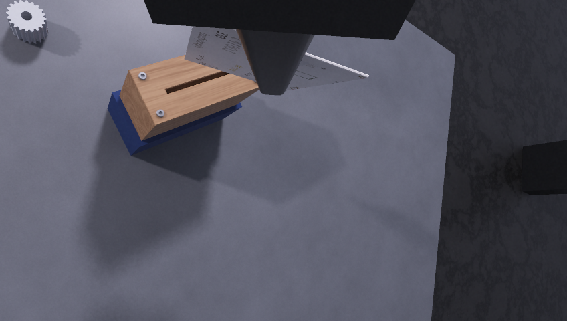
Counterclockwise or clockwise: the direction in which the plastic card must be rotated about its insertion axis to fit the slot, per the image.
counterclockwise

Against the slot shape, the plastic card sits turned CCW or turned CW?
CW

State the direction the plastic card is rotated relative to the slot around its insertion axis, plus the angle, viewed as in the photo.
clockwise, 36.6°

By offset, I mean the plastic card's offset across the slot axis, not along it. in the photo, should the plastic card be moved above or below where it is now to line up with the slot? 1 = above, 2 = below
1

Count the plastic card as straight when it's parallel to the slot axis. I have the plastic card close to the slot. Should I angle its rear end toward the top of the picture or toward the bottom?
Top

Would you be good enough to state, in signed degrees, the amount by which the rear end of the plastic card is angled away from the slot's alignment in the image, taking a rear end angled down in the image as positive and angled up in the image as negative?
+16.0°

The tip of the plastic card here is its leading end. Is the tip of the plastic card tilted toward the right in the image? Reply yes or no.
yes

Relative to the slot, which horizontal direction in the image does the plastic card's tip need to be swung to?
Left

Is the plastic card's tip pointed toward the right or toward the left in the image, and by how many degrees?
Toward the right, 11.5°

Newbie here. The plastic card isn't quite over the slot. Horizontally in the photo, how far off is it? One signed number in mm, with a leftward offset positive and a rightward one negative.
-1.3 mm

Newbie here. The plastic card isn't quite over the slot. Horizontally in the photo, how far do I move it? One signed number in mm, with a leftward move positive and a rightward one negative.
+1.3 mm
